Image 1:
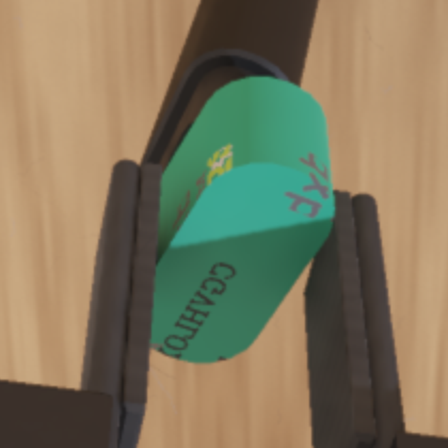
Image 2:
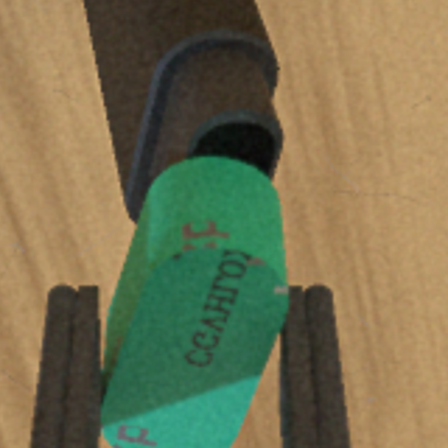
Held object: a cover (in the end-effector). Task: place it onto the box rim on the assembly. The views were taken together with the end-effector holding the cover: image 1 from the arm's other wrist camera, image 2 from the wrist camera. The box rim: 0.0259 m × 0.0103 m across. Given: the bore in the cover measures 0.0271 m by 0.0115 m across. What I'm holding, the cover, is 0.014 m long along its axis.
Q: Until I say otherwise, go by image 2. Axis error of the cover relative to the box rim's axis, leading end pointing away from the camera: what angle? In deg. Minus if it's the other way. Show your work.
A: Leading end at (191, 265)
10 mm back along its center line: (191, 335)
If it were straight, that would be at (209, 338)
The difference has a component of 6.5 px closer to the camera
At about 6.76 px/mm, that's 6.5 / 6.76 = 1.0 mm
Its back end leans asin(1.0 / 10) = 6° that way, so its leading end points farther from the camera
Final answer: 6
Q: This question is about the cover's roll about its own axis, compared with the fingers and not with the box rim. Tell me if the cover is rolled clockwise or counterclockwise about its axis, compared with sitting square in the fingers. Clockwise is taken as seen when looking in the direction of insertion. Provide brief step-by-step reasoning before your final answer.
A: Across its leading end, its midline runs from (127, 251) to (255, 279)
Square in the fingers, that would run from (125, 265) to (258, 265)
So it's rolled about 16° clockwise
Final answer: clockwise
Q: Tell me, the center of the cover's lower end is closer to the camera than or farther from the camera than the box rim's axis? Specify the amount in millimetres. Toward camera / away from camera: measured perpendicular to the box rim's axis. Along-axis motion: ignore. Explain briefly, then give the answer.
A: Image 2: leading end at (191, 265), box rim at (219, 204)
Image 1: leading end at (231, 174), box rim at (196, 203)
Let g be the gap along the axis, d the offset away from image 2's camera, and s the offset to the right in image 2
s ≈ -4.6 mm
In image 2 it looks 5.2 mm out along the axis: 0.71 g + 0.7 d + 0.01 s = 5.2
In image 1 it looks -4.2 mm out along the axis: 0.65 g - 0.74 d + 0.19 s = -4.2
Solving: g = 1.6 mm, d = 5.9 mm
Final answer: farther, 5.9 mm
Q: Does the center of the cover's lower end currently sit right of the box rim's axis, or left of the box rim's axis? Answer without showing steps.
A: left
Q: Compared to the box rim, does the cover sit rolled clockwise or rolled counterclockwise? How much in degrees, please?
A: clockwise, 4 deg
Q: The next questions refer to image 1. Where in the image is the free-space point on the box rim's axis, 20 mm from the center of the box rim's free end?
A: (158, 329)
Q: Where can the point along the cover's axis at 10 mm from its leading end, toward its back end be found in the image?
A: (231, 241)
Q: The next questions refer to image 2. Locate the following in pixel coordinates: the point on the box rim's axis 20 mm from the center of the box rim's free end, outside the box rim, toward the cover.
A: (262, 354)
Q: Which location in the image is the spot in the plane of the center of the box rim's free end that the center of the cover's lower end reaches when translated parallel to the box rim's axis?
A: (189, 254)
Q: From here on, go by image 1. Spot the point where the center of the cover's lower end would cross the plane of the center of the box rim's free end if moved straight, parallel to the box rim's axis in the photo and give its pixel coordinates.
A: (233, 165)
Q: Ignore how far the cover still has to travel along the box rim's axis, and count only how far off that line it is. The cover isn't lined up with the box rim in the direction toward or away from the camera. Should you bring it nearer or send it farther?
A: Farther
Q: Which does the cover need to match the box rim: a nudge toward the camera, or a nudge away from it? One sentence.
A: It needs a nudge away from the camera.
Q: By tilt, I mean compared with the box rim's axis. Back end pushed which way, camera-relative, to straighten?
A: Toward the camera.
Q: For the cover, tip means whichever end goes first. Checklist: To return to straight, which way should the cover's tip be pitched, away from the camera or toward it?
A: The tip should be pitched 3° away from the camera.
